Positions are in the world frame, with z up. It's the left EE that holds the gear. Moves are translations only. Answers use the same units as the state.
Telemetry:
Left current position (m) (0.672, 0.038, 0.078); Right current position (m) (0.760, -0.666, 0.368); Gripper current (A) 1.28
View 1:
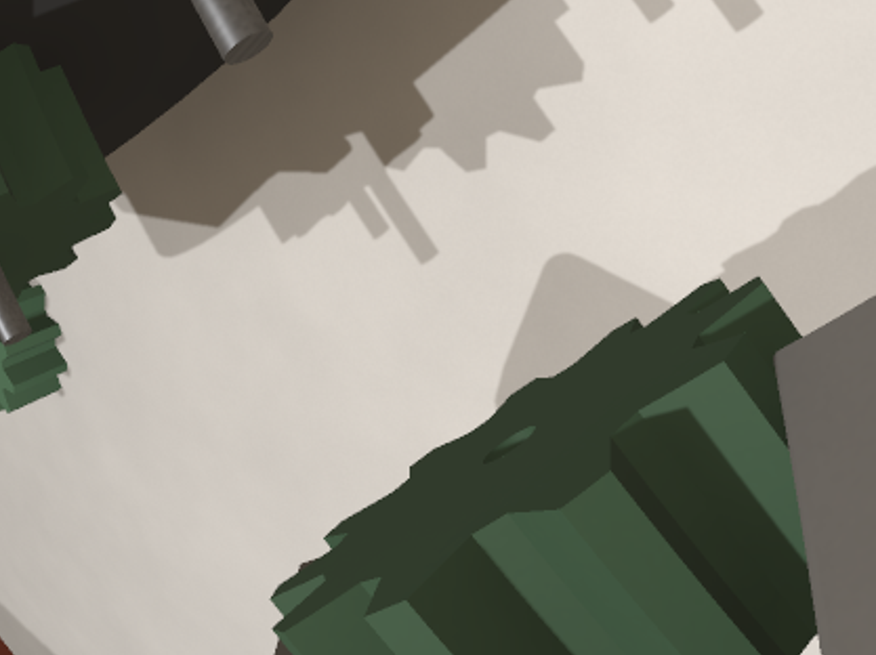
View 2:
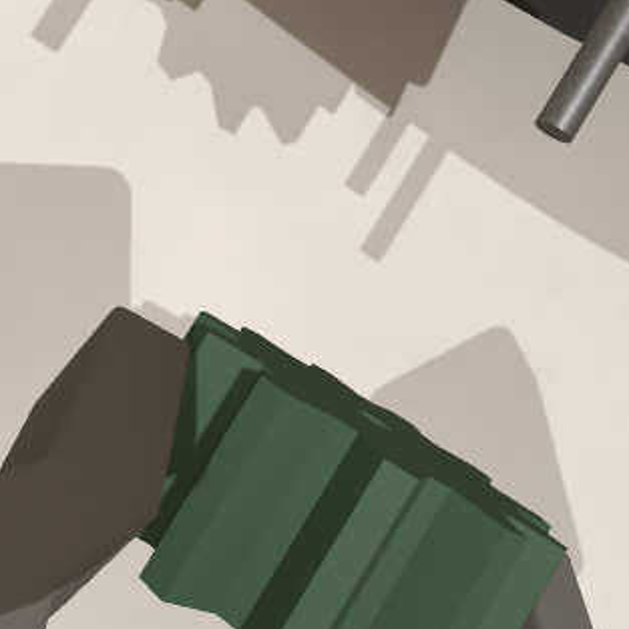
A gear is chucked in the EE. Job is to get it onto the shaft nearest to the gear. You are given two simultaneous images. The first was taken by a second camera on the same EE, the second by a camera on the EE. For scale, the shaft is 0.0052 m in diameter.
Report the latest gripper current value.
1.28 A
